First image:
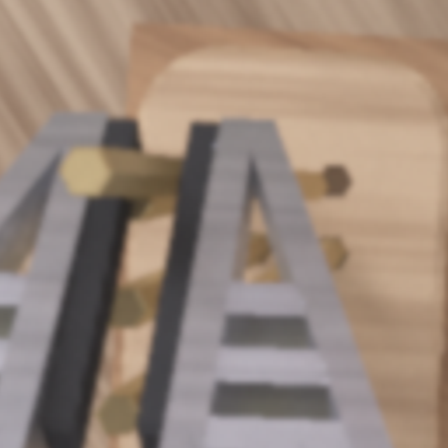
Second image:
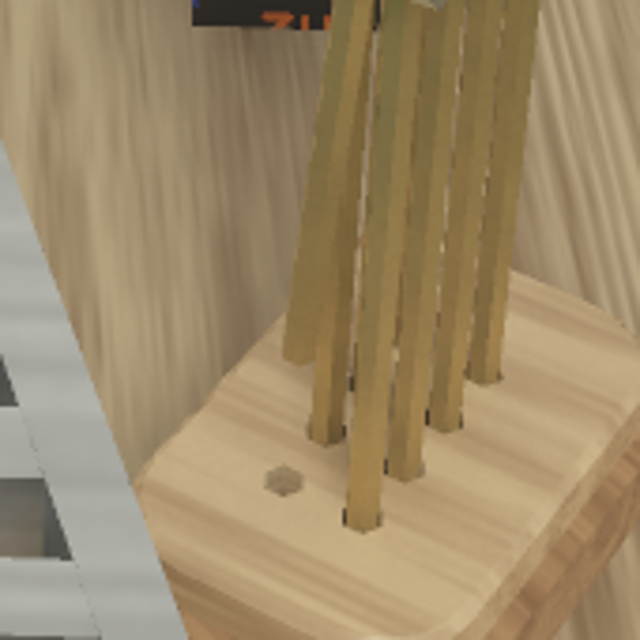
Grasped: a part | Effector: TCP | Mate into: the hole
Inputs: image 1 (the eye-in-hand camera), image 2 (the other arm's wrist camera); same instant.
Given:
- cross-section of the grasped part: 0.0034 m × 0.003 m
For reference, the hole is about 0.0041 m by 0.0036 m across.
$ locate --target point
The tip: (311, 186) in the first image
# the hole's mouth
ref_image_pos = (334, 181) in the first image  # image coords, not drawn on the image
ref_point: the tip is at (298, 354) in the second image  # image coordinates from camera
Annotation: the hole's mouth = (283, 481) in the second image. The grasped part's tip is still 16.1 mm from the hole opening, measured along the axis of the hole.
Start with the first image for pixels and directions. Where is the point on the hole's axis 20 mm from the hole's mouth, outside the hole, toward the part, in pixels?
(312, 188)
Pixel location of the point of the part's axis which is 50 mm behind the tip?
(162, 176)
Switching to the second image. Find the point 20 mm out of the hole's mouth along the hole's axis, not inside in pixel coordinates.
(294, 319)
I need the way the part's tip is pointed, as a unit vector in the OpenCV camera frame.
[-0.08, 0.77, 0.63]
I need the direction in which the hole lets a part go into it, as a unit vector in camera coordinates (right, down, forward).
[-0.02, 0.83, 0.56]
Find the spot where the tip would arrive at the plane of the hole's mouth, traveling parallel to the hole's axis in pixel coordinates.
(289, 483)
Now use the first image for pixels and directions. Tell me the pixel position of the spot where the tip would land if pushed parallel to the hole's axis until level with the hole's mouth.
(329, 181)
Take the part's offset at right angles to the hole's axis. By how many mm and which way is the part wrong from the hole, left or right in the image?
0.6 mm left
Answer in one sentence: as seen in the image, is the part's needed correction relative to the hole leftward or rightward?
Its needed correction is rightward.
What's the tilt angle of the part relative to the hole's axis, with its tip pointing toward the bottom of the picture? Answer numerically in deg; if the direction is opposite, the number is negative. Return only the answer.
3
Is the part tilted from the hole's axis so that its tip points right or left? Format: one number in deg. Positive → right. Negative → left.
5
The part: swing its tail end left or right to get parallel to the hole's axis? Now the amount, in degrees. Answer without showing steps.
right, 5 degrees
